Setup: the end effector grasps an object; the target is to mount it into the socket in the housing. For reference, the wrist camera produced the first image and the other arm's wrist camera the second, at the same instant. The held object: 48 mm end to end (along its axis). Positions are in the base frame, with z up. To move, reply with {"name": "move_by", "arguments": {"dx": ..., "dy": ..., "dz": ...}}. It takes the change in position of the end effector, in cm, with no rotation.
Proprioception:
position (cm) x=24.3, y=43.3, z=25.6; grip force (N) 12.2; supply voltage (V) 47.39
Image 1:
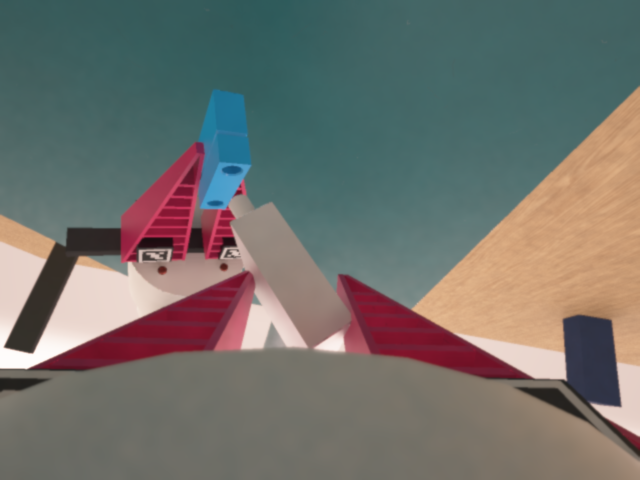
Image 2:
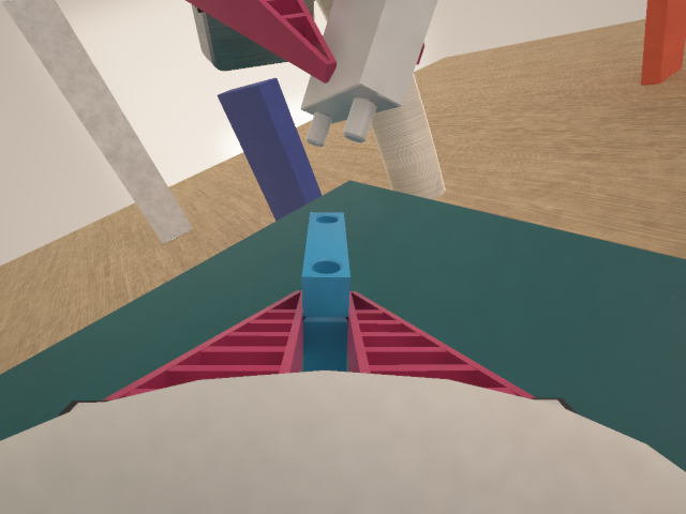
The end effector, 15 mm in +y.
{"name": "move_by", "arguments": {"dx": 0.0, "dy": 1.5, "dz": 0.0}}
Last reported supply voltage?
47.39 V
